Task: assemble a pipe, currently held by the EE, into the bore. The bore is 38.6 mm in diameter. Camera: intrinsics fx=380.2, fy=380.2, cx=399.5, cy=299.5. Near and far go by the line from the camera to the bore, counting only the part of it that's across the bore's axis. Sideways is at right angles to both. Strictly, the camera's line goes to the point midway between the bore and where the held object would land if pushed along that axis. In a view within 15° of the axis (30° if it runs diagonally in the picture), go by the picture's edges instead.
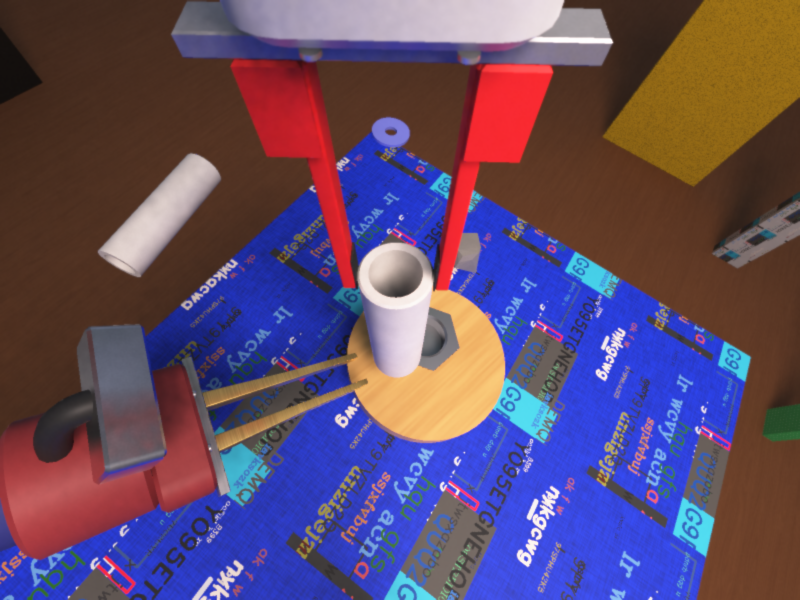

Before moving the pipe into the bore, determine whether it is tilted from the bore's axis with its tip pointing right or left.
right

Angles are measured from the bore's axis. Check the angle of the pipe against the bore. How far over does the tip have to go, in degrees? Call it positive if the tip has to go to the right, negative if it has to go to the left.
-7°

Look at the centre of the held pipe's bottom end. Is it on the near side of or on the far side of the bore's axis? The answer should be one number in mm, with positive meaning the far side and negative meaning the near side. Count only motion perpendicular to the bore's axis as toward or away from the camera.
-39.1

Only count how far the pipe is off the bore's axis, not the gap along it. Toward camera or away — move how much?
39.1 mm away from the camera.

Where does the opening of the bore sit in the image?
(425, 335)

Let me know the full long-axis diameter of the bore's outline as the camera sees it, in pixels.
42

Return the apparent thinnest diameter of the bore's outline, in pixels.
38

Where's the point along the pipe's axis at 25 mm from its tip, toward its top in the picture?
(396, 343)

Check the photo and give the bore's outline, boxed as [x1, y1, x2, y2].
[404, 316, 445, 355]

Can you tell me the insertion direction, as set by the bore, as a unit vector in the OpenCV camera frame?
[-0.12, 0.42, 0.90]

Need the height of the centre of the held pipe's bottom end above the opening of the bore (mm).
32.7

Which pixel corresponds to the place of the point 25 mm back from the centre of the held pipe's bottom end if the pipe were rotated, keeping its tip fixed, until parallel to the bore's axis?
(400, 344)

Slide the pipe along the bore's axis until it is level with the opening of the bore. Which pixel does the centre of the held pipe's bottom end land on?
(392, 364)

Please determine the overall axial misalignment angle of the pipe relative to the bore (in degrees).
7
